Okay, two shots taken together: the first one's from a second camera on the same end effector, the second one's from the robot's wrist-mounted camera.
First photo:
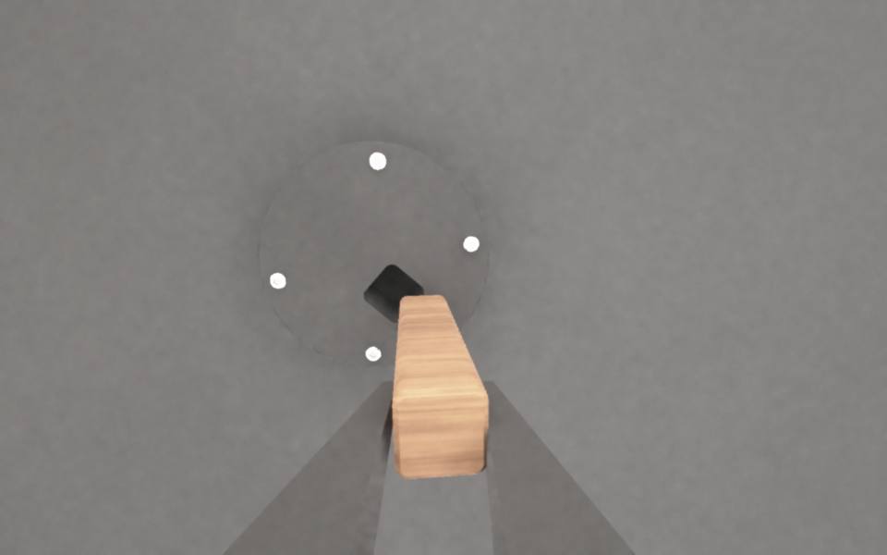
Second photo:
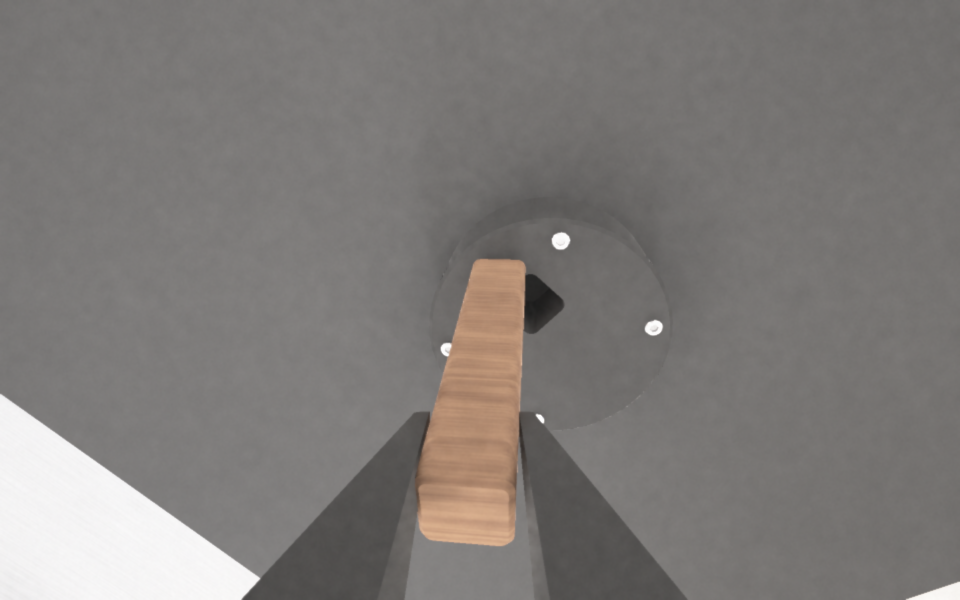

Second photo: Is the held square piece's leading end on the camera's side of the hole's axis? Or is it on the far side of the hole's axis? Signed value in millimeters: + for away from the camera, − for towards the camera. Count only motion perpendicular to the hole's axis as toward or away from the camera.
-10

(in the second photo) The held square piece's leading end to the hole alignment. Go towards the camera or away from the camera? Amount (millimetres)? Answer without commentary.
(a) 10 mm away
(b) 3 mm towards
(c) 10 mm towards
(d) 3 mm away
a

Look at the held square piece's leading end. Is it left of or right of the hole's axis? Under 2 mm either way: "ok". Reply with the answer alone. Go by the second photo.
left

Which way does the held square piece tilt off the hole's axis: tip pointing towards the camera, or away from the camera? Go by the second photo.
towards

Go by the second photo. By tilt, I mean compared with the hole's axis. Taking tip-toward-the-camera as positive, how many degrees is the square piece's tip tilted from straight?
5 degrees

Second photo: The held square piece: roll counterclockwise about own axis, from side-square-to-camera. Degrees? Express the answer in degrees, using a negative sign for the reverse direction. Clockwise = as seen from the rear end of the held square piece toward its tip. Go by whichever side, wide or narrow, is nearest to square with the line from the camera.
8
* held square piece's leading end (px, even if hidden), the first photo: (423, 317)
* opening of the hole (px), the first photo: (394, 294)
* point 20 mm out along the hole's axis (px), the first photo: (392, 308)
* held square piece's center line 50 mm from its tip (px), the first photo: (429, 355)
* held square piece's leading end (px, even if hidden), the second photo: (499, 281)
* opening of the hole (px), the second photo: (530, 304)
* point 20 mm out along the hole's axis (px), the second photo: (530, 329)
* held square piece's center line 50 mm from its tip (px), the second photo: (487, 361)
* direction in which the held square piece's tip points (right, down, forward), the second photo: [0.10, -0.49, 0.87]
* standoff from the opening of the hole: 2 mm
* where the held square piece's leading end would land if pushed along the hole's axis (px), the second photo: (499, 279)
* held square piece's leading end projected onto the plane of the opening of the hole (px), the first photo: (423, 315)
